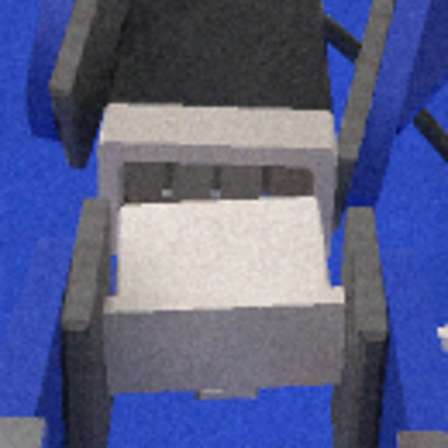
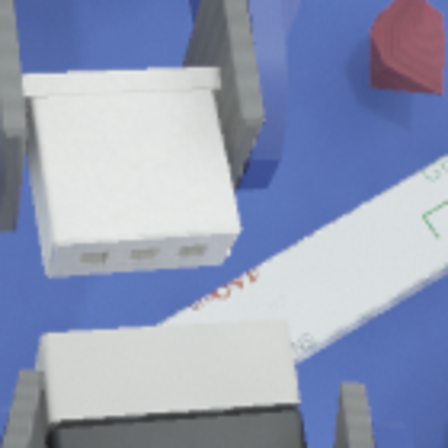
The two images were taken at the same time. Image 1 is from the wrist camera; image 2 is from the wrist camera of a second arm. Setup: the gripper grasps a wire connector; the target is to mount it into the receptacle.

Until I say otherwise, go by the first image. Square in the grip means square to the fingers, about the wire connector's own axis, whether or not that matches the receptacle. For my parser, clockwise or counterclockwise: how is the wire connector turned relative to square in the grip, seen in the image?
counterclockwise
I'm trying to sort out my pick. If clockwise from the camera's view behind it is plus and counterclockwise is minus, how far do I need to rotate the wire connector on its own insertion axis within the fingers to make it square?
3.6°
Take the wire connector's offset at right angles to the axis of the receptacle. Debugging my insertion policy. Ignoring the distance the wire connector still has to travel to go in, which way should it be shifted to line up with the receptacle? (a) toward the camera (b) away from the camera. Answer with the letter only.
b
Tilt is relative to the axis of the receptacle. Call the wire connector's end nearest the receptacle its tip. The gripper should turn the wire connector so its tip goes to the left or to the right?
So the tip goes to the right.
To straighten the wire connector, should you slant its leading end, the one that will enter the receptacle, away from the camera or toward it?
away
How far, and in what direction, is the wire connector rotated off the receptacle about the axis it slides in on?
3.6 degrees counterclockwise
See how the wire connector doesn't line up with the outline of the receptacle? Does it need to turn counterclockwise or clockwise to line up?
clockwise
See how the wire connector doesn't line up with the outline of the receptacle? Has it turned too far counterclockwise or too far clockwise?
counterclockwise
